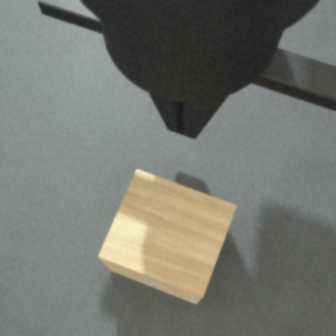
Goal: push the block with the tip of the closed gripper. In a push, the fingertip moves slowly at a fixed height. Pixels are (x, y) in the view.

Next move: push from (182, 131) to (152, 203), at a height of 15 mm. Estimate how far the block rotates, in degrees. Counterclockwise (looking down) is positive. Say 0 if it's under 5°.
6
